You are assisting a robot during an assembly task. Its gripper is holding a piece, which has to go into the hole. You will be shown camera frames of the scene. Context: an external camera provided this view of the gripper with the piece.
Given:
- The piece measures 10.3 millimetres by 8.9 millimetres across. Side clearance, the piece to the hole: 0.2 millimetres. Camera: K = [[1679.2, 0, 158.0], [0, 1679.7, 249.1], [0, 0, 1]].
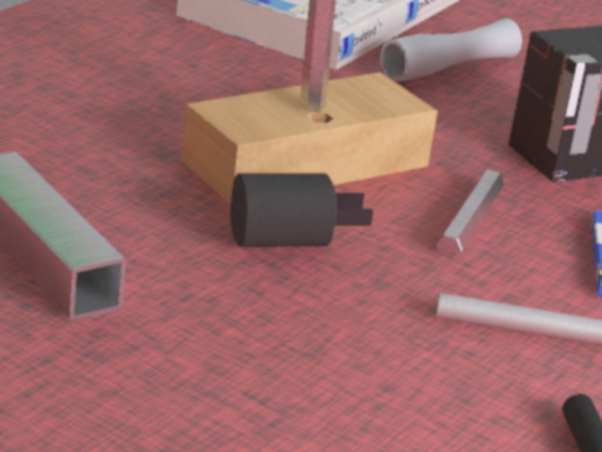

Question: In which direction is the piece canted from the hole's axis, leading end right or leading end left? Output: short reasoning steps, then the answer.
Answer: Leading end at (312, 107)
30 mm back along its center line: (319, 33)
If it were straight, that would be at (321, 35)
The difference has a component of 2.8 px left
At about 2.63 px/mm, that's 2.8 / 2.63 = 1.1 mm
Its top leans asin(1.1 / 30) = 2° that way, so its leading end points right
Answer: Right
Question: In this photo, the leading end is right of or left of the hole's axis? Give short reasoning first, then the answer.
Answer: Leading end at (312, 107), hole at (320, 117)
Gap along the axis ≈ 1.4 mm
Pushed straight in, it lands at (311, 110)
Its miss has a component of 9.0 px left
Scale that way ≈ 2.58 px/mm
Offset = 9.0 / 2.58 = 3.5 mm
Answer: Left
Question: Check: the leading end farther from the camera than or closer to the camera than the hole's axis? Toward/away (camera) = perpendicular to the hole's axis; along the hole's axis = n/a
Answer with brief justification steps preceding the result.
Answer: Leading end at (312, 107), hole at (320, 117)
Gap along the axis ≈ 1.4 mm
Pushed straight in, it lands at (311, 110)
Its miss has a component of 6.0 px farther from the camera
Scale that way ≈ 1.07 px/mm
Offset = 6.0 / 1.07 = 5.6 mm
Answer: Farther
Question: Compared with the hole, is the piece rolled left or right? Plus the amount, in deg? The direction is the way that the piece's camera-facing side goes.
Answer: Right, 2°
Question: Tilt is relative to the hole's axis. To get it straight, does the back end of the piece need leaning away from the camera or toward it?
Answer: Toward the camera
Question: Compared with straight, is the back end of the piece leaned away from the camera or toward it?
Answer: Away from the camera
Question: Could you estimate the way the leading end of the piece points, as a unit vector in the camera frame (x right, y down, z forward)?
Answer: [-0.05, 0.89, 0.45]
